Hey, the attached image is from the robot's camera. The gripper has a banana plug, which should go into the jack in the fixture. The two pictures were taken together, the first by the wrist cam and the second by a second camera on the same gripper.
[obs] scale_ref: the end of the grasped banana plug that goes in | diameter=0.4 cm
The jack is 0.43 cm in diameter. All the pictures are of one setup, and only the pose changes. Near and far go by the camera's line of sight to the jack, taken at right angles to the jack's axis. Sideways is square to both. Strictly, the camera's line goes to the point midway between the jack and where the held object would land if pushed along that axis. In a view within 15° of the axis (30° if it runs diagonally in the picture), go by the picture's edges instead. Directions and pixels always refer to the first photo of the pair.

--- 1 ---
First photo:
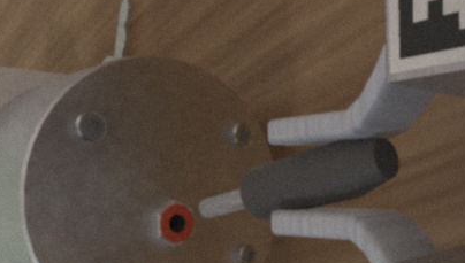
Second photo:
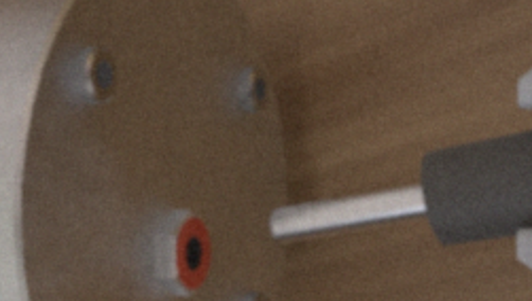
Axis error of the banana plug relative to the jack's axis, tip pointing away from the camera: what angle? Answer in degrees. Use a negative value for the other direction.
2
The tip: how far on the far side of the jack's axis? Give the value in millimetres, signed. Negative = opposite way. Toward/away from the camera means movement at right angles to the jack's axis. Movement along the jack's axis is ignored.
-0.2
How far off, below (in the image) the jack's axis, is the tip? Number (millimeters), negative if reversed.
-3.4
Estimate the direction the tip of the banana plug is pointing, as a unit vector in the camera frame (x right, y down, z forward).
[-0.74, 0.16, 0.65]
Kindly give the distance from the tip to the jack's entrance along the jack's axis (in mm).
10.4

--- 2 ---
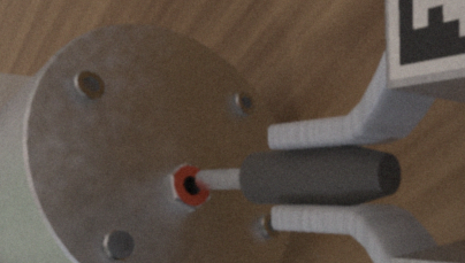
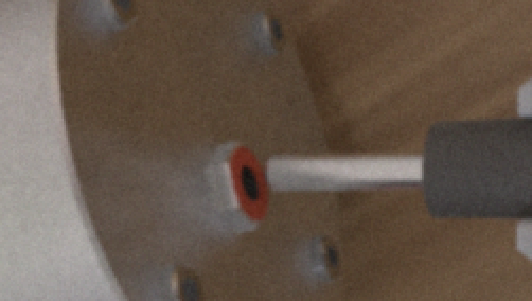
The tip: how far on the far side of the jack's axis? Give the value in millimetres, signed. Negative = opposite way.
1.2
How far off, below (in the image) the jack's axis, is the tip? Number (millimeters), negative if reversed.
-0.3
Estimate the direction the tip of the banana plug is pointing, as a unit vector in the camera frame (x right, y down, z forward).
[-0.77, -0.02, 0.64]
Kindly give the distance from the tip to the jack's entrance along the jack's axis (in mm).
2.2

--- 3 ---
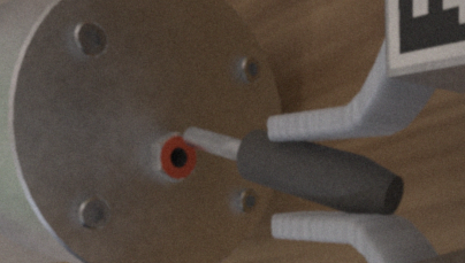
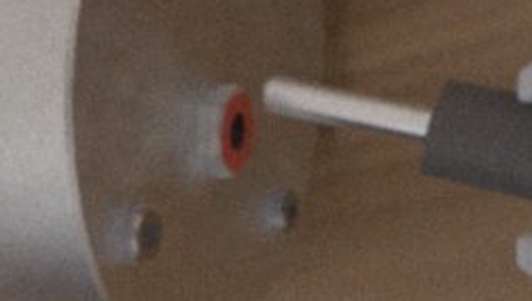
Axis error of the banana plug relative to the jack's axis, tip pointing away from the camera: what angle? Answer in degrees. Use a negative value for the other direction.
-5
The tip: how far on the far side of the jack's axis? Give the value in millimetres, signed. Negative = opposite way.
0.5
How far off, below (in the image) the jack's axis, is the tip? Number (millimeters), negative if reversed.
-4.5
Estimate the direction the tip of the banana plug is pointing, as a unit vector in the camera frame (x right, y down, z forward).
[-0.82, -0.28, 0.50]
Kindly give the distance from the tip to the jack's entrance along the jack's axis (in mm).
2.7

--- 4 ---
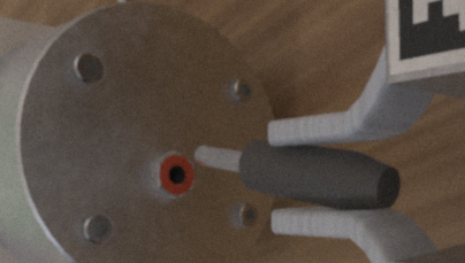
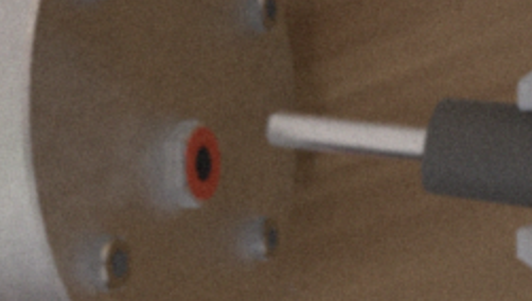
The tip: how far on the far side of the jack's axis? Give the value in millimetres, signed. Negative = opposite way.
0.6
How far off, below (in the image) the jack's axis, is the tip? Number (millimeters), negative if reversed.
-3.9
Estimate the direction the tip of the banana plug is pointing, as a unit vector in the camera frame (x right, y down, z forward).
[-0.76, -0.18, 0.62]
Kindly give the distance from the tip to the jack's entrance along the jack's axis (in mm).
8.4
